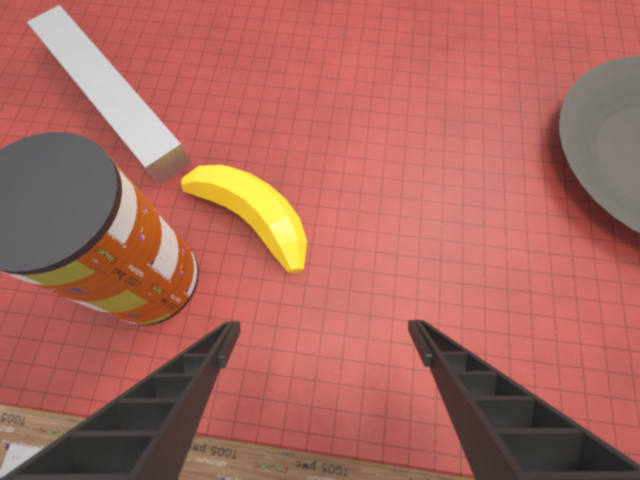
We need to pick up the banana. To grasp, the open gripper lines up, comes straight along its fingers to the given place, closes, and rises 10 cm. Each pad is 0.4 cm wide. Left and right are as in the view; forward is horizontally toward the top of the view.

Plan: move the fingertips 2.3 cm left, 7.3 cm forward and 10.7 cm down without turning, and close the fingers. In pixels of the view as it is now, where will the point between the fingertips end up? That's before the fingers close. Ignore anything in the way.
[290, 245]

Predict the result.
It slips out of the fingers as they lift.
